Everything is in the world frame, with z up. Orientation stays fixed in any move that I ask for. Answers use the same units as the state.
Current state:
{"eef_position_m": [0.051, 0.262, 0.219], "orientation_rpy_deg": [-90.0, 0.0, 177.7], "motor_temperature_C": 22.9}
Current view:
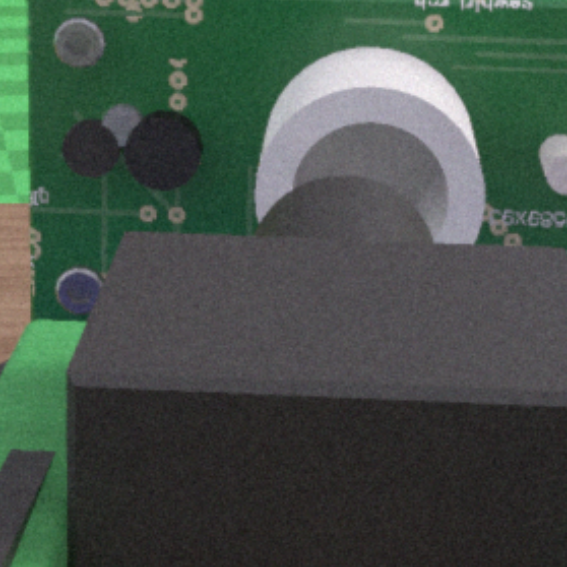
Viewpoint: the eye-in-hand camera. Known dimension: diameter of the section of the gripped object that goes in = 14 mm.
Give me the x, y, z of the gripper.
[0.051, 0.262, 0.219]
